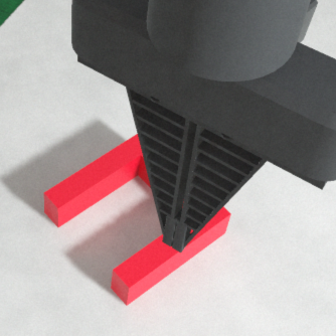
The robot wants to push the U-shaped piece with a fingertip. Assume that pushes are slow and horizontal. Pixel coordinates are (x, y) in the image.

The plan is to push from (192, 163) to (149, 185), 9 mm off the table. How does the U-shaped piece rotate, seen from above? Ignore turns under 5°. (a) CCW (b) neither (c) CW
a
